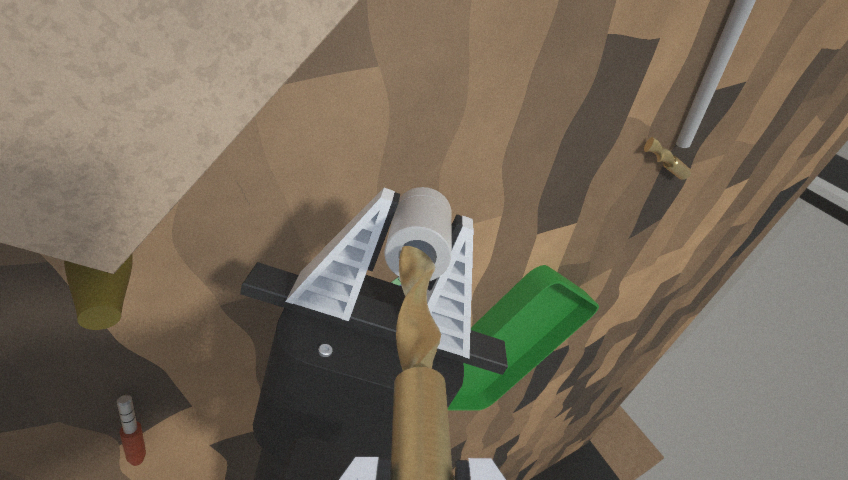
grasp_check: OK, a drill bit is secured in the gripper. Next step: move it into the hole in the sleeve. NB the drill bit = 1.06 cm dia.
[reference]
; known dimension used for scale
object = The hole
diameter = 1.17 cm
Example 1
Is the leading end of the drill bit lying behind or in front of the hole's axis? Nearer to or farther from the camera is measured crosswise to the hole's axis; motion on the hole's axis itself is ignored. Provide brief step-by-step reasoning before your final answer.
Leading end at (416,256), hole at (417,256)
Gap along the axis ≈ 2.1 mm
Pushed straight in, it lands at (417,252)
Its miss has a component of 4.0 px toward the viewer
Scale that way ≈ 2.76 px/mm
Offset = 4.0 / 2.76 = 1.4 mm
Answer: In front
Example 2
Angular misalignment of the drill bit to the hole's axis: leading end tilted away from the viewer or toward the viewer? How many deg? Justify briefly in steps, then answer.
Leading end at (416,256)
50 mm back along its center line: (420,400)
If it were straight, that would be at (398,395)
The difference has a component of 3.0 px away from the viewer
At about 3.33 px/mm, that's 3.0 / 3.33 = 0.9 mm
Its back end leans asin(0.9 / 50) = 1° that way, so its leading end points toward the viewer
Answer: Toward, 1°
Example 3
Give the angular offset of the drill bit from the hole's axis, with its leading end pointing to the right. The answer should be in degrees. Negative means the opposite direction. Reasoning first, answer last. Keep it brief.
Leading end at (416,256)
50 mm back along its center line: (420,400)
If it were straight, that would be at (398,395)
The difference has a component of 21.8 px to the right
At about 5.03 px/mm, that's 21.8 / 5.03 = 4.3 mm
Its back end leans asin(4.3 / 50) = 5° that way, so its leading end points to the left
Answer: -5
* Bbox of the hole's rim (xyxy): [398, 239, 436, 271]
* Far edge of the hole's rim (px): (415,271)
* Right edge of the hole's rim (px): (436,258)
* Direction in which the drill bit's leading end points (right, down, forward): [-0.03, -0.54, 0.84]
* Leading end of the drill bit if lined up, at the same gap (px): (417,260)
